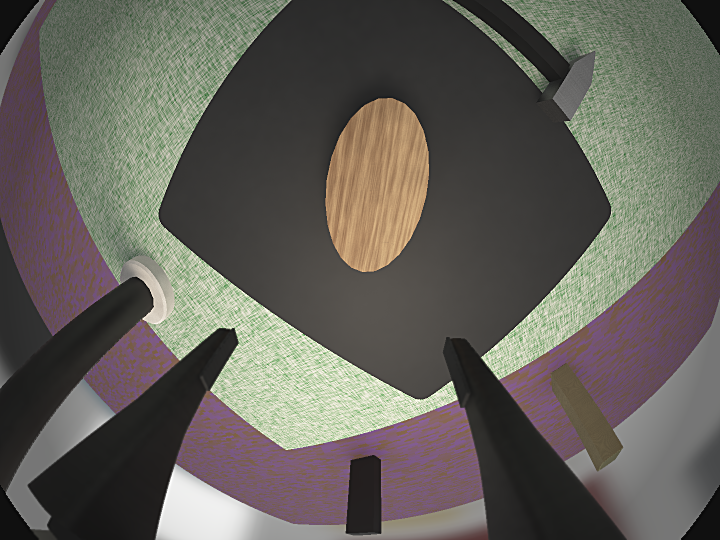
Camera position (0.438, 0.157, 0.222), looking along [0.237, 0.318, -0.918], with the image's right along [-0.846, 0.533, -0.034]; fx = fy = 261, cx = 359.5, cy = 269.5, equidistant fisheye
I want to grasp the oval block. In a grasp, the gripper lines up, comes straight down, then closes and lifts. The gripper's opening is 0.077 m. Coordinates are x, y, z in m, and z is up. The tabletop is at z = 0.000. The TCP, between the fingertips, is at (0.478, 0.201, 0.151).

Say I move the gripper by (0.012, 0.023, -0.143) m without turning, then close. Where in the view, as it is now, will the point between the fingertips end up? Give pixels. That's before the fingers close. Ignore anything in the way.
(359, 262)

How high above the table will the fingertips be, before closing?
0.009 m

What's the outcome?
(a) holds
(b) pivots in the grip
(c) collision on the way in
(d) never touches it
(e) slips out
e

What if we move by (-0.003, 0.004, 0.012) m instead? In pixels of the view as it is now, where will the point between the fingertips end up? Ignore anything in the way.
(345, 370)

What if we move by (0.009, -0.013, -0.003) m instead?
(295, 321)

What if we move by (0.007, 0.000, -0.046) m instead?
(336, 290)

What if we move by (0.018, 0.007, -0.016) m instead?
(315, 347)
